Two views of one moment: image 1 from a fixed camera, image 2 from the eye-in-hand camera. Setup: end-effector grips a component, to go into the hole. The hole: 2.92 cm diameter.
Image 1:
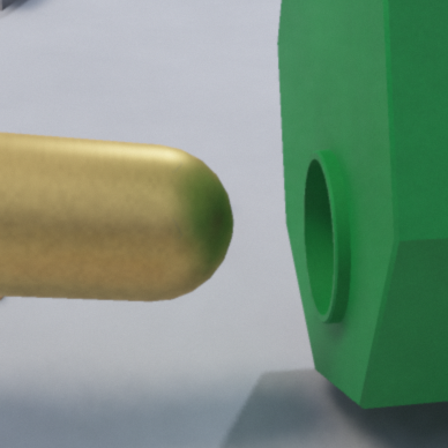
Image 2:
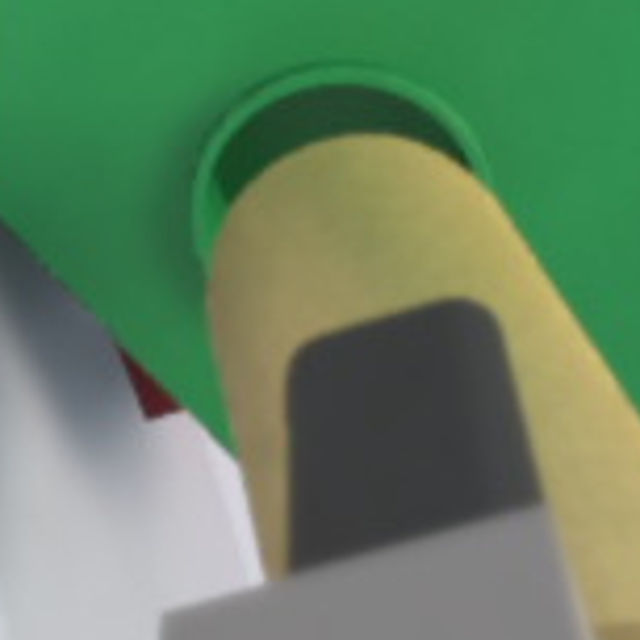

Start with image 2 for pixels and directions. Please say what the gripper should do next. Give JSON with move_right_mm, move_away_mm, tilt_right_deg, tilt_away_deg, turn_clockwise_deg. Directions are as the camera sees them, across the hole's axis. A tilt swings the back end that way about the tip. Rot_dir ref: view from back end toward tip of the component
{"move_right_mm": 0.3, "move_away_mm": 4.7, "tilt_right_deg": -8, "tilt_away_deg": 0, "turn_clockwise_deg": 0}
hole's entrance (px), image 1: [317, 237]
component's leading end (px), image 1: [230, 227]
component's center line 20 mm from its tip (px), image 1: [121, 221]
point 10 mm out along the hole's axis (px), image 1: [264, 240]
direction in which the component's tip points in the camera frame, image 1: [0.95, 0.07, 0.30]
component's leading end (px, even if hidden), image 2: [339, 233]
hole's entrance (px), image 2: [340, 213]
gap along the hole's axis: 16 mm
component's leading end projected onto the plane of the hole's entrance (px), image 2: [334, 172]
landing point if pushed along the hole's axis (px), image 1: [313, 222]
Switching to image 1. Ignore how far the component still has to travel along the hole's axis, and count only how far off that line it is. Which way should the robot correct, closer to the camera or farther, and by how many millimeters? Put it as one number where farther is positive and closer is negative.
-4 mm
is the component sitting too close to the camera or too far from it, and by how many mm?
too far from the camera, 4 mm
